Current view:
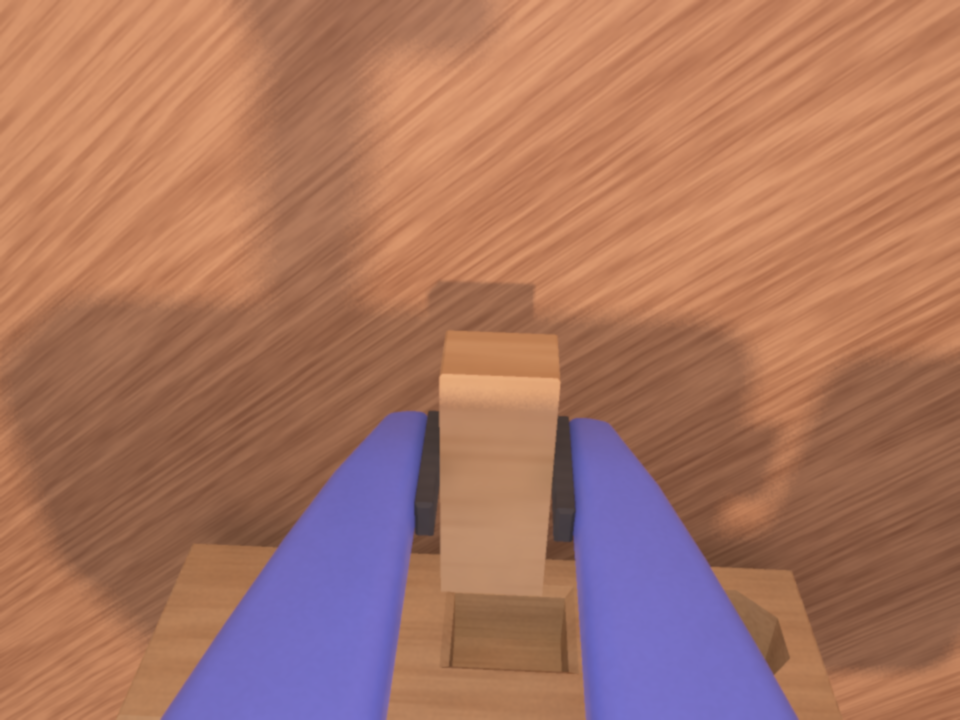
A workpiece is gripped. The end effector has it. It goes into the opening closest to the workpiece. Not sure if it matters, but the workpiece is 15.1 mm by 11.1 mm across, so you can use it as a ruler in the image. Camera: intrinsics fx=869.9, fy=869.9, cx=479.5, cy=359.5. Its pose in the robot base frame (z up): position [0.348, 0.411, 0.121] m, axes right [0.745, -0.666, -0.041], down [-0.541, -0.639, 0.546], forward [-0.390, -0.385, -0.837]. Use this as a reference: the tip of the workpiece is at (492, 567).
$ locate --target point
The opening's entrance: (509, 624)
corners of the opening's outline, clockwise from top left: (455, 587), (565, 592), (569, 666), (448, 660)
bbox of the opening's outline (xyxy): [448, 587, 569, 666]
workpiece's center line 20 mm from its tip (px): (496, 468)
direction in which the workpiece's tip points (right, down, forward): [-0.02, 0.84, 0.55]
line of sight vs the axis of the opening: 40°
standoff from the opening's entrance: 16.4 mm
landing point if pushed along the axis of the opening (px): (489, 637)
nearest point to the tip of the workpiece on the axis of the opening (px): (513, 555)
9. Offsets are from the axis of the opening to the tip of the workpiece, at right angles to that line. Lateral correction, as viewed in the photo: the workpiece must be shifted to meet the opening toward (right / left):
Right
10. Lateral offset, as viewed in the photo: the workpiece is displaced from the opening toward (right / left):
Left
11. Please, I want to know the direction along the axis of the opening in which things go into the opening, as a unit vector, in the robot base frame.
[-0.68, -0.73, 0.00]
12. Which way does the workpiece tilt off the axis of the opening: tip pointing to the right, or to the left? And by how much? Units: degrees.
0°
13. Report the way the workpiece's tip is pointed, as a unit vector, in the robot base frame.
[-0.68, -0.73, 0.00]
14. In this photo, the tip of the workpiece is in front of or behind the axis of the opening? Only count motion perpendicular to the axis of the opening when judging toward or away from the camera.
in front
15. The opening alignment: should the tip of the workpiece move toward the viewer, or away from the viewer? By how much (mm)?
away, 2.8 mm
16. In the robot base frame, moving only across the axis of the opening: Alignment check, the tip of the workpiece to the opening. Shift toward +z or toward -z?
-z
